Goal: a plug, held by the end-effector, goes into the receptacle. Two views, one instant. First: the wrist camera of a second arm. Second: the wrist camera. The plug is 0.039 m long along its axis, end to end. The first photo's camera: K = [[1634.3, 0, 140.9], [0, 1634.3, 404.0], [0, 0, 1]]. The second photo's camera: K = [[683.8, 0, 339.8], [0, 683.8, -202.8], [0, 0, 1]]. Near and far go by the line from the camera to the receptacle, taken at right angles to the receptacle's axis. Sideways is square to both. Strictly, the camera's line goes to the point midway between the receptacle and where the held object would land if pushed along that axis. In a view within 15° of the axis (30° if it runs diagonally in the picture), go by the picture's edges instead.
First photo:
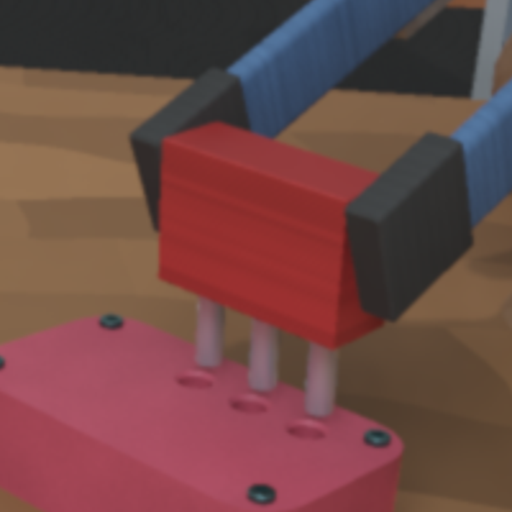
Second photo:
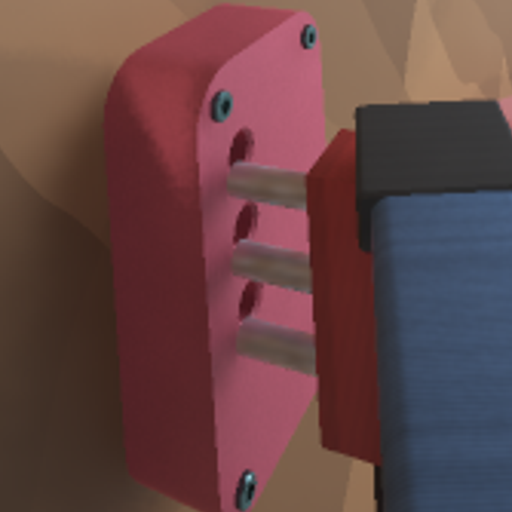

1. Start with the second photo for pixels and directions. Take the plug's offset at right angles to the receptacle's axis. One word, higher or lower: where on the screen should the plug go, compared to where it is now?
higher
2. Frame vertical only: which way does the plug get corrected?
Toward the top
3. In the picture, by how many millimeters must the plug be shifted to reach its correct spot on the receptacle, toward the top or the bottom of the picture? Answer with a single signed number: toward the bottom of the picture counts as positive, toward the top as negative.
-4 mm
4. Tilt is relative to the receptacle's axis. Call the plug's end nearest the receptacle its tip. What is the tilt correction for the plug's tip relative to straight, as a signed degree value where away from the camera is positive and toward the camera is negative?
+3°
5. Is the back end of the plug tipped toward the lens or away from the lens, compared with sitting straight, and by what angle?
Away from the lens, 3°
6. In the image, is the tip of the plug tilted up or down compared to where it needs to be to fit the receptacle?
down
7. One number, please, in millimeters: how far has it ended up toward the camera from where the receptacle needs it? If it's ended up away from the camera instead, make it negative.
+3 mm
